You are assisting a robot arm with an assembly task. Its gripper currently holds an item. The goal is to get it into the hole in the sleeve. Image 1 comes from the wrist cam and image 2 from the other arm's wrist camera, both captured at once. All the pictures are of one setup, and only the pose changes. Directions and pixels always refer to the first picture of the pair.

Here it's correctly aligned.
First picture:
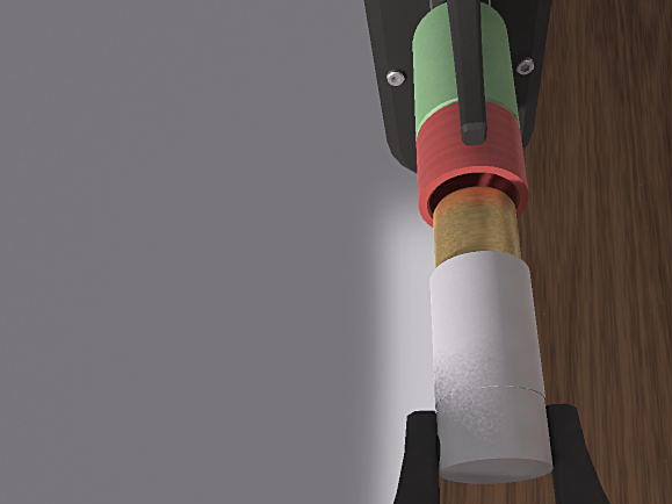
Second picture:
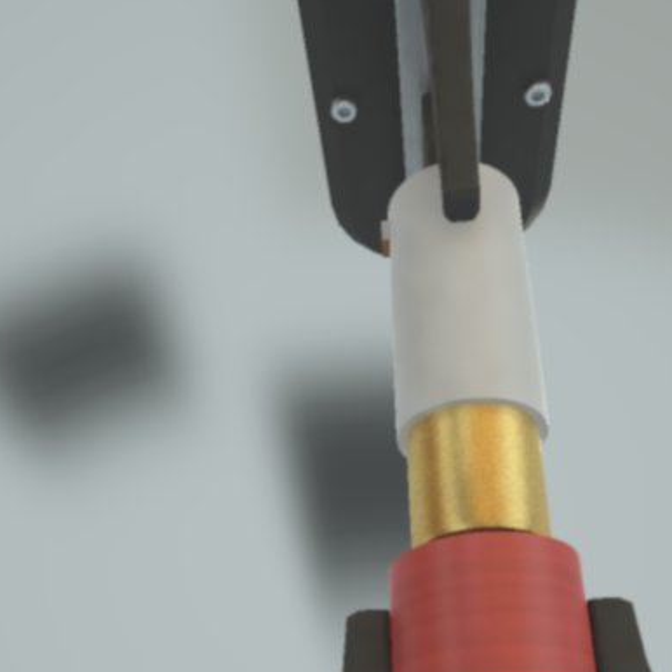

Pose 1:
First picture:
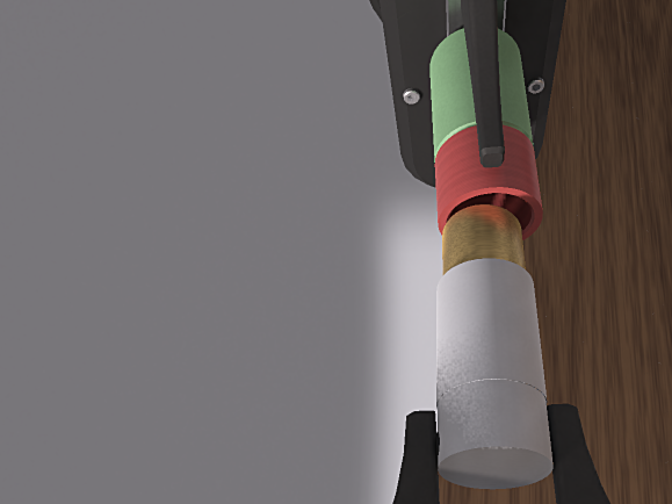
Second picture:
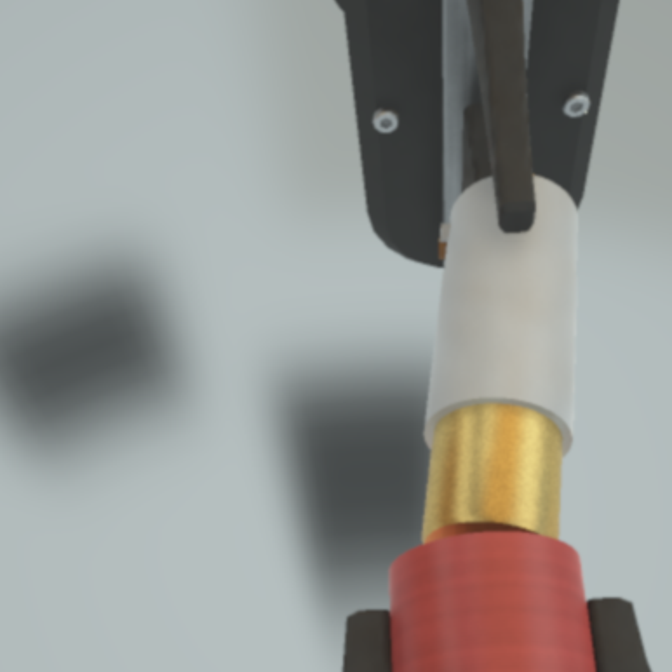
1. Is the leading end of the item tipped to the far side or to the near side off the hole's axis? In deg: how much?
9° to the far side
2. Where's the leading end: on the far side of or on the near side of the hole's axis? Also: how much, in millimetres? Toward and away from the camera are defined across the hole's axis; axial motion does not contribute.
1 mm to the near side
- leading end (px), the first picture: (481, 232)

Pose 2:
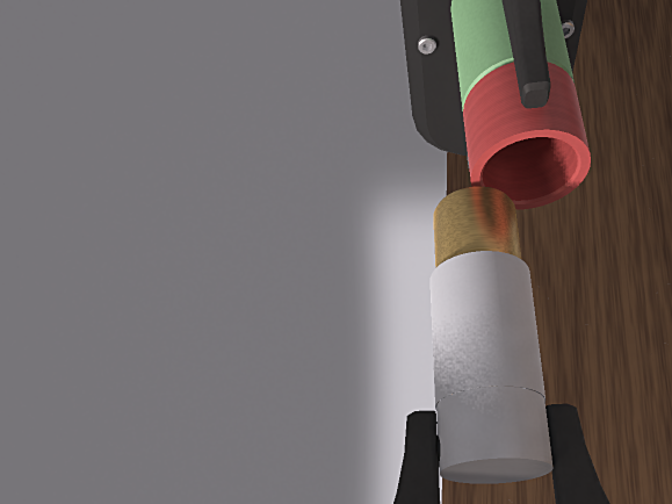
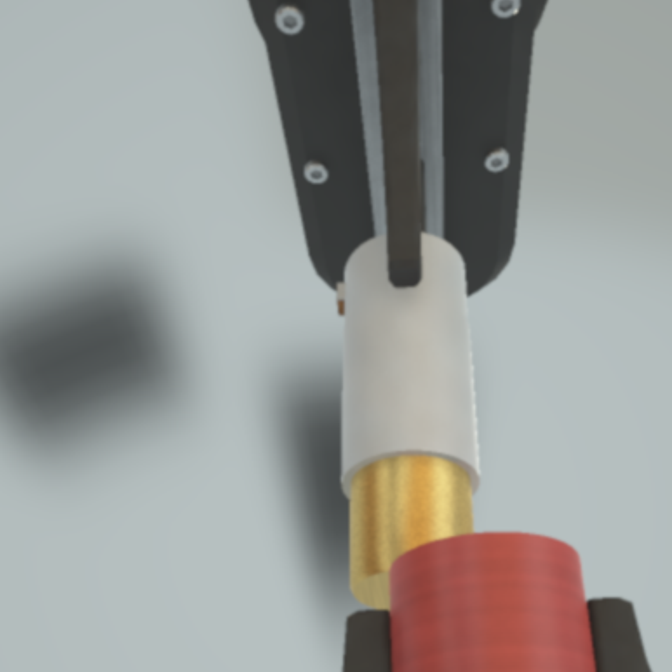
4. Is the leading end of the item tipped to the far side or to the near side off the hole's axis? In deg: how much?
1° to the far side
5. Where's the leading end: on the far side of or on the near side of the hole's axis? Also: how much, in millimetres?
8 mm to the far side
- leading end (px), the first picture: (473, 212)
